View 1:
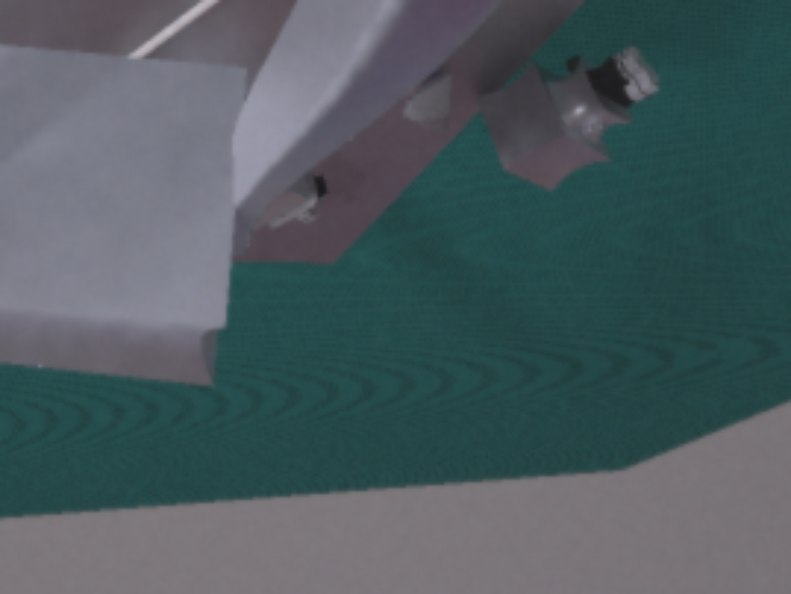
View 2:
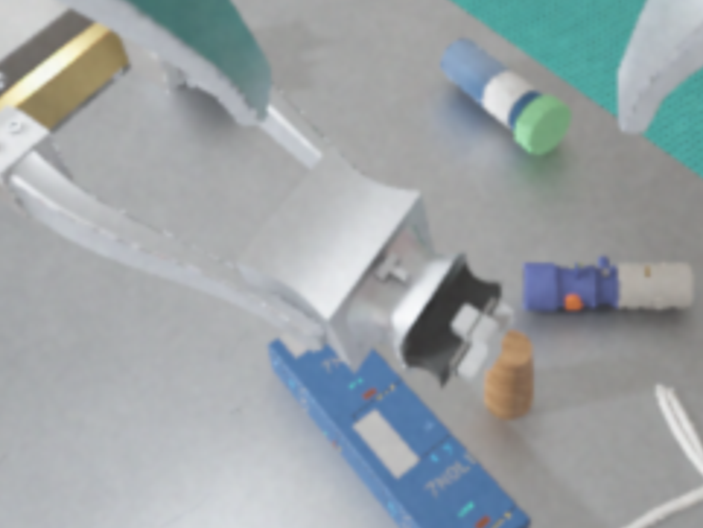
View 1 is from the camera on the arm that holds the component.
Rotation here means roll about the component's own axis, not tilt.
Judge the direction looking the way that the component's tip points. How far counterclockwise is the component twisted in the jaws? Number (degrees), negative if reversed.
-5.5
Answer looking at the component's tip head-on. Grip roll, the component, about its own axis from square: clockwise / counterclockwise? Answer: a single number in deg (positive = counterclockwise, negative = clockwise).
5.5
